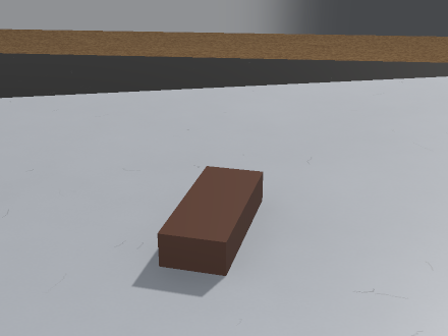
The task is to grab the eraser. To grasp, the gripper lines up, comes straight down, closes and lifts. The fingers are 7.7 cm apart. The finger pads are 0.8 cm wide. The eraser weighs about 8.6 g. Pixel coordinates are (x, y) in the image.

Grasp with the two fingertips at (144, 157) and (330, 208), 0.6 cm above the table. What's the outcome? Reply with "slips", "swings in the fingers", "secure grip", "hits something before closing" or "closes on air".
slips
